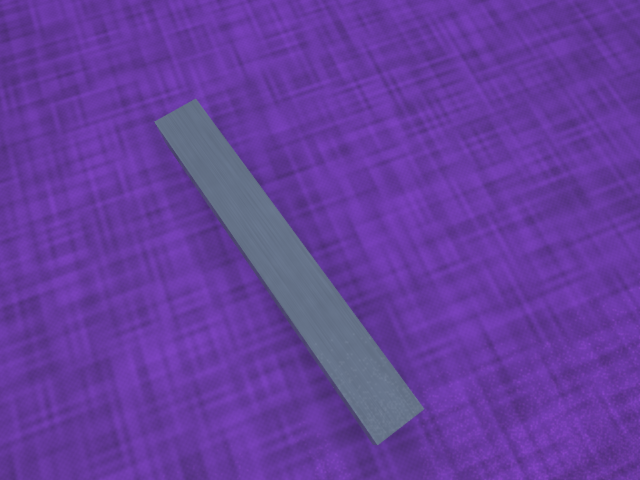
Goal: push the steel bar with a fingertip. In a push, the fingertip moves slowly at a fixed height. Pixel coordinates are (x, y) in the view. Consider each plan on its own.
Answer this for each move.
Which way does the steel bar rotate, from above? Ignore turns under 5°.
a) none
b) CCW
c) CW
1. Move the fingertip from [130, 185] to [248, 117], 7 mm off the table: c
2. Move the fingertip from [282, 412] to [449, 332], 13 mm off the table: b
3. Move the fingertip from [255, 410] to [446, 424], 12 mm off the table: b
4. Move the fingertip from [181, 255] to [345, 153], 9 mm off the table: c
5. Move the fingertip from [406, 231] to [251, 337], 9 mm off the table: c
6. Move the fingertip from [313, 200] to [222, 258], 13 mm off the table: b
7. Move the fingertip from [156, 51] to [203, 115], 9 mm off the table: a
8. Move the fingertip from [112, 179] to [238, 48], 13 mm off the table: c
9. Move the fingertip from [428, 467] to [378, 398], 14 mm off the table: a
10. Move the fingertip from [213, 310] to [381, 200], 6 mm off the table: b
